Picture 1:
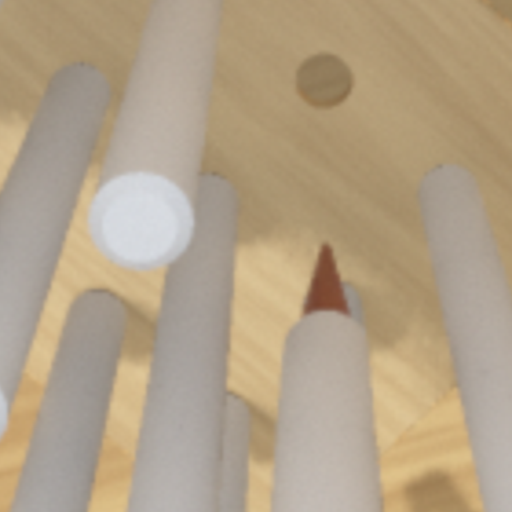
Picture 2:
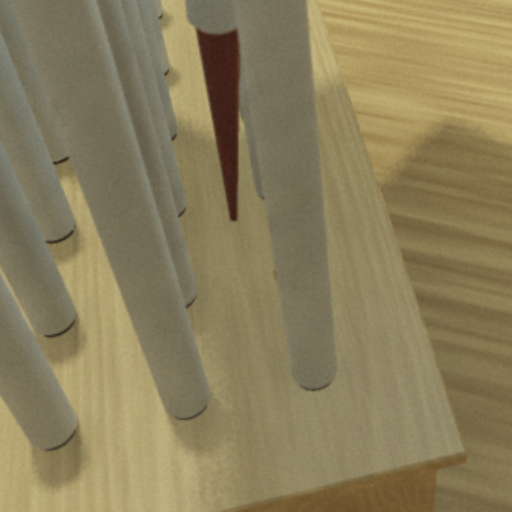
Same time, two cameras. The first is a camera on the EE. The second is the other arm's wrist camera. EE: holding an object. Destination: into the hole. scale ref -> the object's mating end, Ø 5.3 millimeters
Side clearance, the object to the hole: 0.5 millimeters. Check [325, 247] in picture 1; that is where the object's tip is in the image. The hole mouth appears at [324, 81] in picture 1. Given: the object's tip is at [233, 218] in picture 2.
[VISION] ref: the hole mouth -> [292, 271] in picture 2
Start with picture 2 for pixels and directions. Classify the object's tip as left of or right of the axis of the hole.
left
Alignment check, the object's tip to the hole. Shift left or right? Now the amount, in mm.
right, 7.4 mm
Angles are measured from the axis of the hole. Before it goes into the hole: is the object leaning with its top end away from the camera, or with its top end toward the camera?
away
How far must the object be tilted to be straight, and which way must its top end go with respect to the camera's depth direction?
6 degrees, top end toward the camera
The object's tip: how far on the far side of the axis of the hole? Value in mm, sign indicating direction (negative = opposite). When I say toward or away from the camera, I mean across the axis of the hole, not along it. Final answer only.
-6.7
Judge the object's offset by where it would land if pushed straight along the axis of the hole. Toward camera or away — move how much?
6.7 mm away from the camera.
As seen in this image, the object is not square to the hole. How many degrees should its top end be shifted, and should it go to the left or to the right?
4 degrees, to the left
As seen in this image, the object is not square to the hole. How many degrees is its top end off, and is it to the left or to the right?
4 degrees, to the right
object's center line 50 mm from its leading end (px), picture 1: [325, 434]
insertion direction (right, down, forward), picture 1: [-0.02, -0.29, 0.96]
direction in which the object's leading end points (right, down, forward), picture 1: [0.00, -0.16, 0.99]
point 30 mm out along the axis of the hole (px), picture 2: [275, 143]
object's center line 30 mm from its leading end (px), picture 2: [218, 32]
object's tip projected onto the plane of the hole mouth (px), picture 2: [252, 314]
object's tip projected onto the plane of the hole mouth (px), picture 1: [320, 166]
